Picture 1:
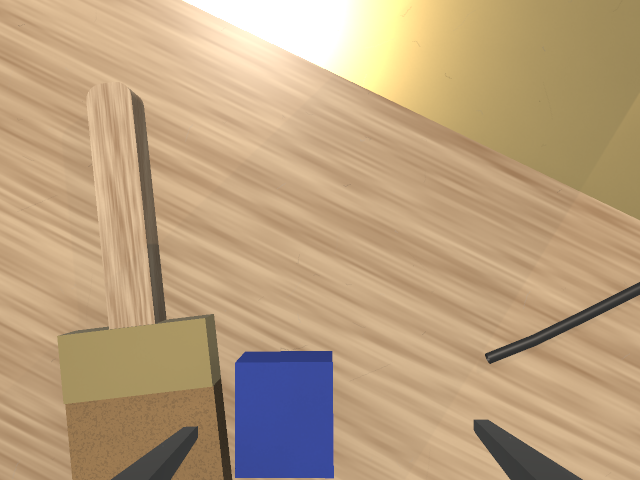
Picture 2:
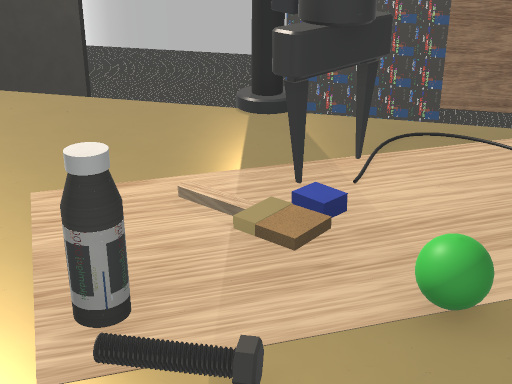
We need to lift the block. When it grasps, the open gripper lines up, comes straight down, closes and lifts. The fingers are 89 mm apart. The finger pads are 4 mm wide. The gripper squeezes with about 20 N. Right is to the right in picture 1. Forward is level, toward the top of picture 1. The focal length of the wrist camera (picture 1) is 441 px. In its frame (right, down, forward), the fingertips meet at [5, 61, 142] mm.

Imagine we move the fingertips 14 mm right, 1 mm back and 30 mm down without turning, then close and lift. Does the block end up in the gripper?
No.

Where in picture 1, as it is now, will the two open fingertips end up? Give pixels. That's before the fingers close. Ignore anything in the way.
[256, 405] and [485, 399]

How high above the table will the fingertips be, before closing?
6 mm

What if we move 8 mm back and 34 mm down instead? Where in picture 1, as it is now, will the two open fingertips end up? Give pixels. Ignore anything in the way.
[223, 419] and [445, 414]
